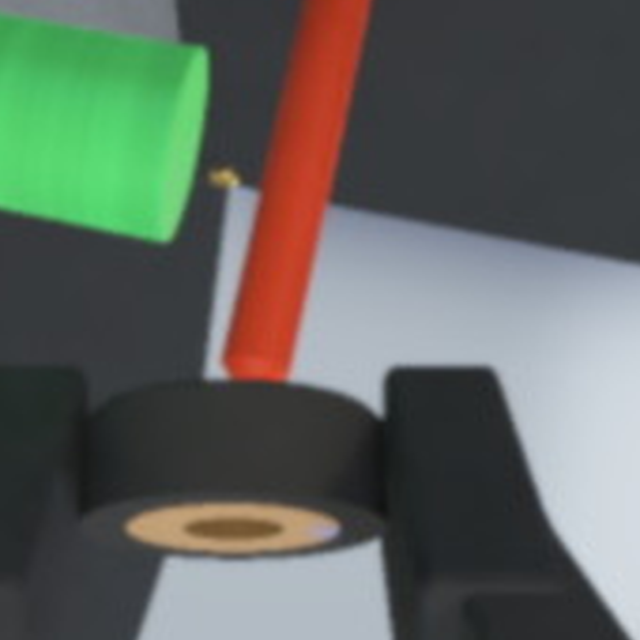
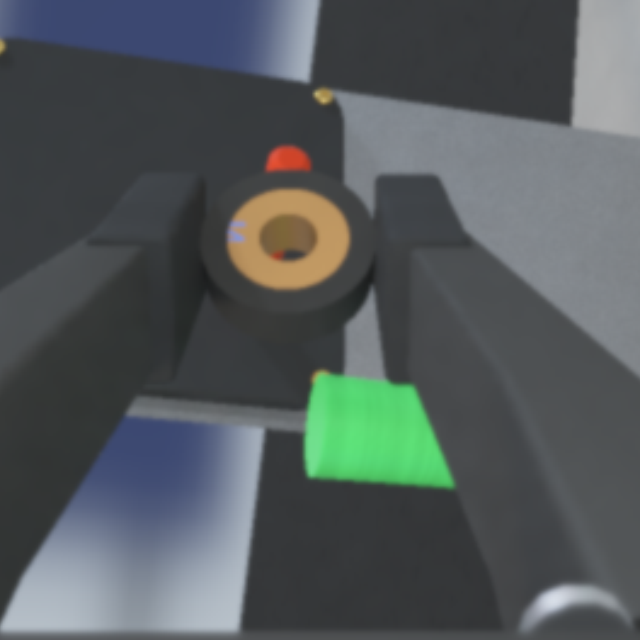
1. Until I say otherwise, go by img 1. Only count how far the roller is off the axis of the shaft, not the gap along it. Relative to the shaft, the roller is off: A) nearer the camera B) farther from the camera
A
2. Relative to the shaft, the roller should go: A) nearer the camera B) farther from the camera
B
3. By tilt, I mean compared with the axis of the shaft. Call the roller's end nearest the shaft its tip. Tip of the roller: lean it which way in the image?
Right
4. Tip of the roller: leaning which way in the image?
Left
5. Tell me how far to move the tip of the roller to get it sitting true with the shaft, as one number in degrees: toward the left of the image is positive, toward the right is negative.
-11.9°
